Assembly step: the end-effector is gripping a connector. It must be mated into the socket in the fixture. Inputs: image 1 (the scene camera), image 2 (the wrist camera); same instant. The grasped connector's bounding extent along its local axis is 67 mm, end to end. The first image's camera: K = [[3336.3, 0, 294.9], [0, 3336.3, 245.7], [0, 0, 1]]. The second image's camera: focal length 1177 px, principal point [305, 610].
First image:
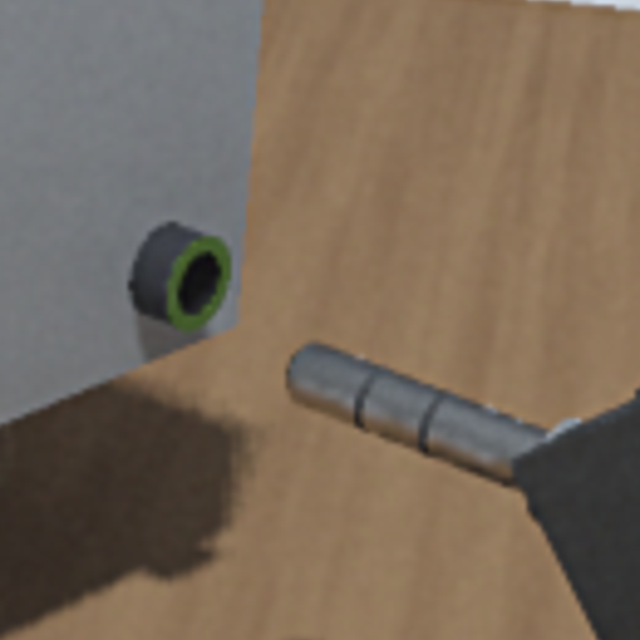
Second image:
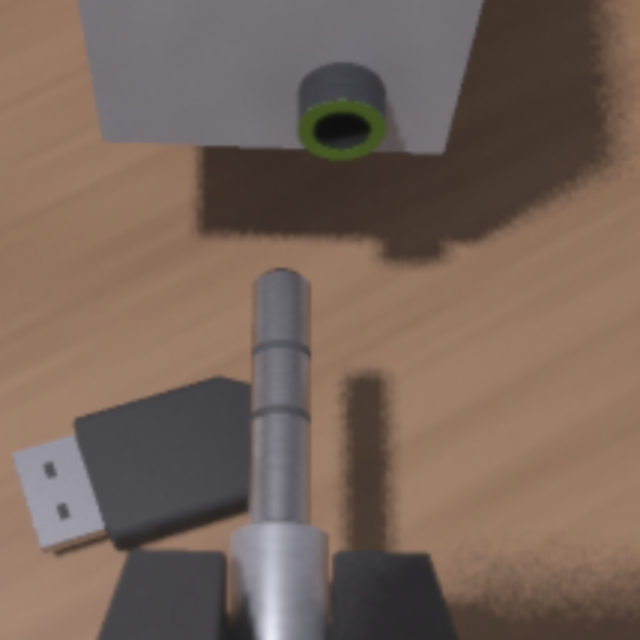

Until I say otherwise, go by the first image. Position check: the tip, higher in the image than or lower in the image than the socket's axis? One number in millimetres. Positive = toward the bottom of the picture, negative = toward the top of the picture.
+4.3
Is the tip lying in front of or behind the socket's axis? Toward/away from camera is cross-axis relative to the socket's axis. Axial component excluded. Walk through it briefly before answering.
The first image: tip at [299, 369], socket at [199, 283]
The second image: tip at [281, 279], socket at [341, 130]
Let g be the gap along the axis, d the offset away from the first image's camera, and s the offset downward in the first image
s ≈ 4.3 mm
In the first image it looks 11.9 mm out along the axis: 0.82 g + 0.57 d = 11.9
In the second image it looks -6.7 mm across the axis (right is positive): 0.84 d - 0.55 s = -6.7
Solving: g = 18.1 mm, d = -5.2 mm
Answer: In front
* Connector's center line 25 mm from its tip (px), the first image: [513, 453]
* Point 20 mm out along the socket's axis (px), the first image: [357, 344]
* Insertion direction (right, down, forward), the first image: [-0.78, -0.29, 0.55]
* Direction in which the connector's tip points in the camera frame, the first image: [-0.78, -0.29, 0.55]
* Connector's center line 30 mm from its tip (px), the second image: [279, 538]
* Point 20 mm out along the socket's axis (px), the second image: [343, 288]
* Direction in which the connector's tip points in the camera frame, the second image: [0.00, -0.97, 0.26]
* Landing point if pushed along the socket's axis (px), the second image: [282, 136]
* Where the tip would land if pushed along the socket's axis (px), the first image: [155, 312]
